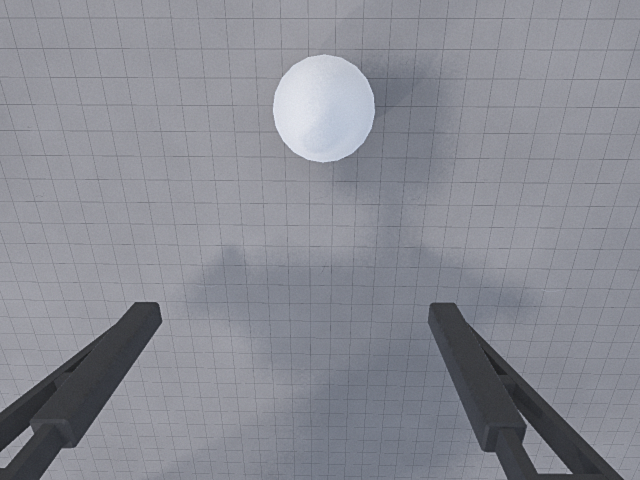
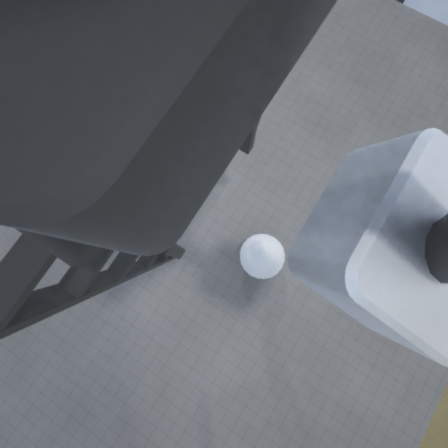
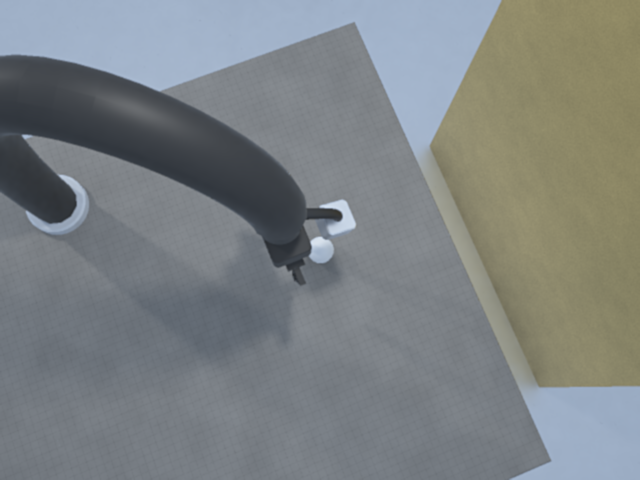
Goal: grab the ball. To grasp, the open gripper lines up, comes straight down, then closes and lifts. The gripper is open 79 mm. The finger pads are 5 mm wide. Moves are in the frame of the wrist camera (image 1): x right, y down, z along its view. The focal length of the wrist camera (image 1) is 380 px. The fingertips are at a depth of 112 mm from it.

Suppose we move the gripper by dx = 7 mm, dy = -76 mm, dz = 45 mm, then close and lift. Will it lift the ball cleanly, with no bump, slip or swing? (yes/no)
yes

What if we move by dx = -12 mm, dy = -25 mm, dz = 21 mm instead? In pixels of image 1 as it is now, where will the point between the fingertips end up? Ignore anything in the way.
(264, 230)

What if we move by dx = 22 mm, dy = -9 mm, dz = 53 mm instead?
(352, 268)
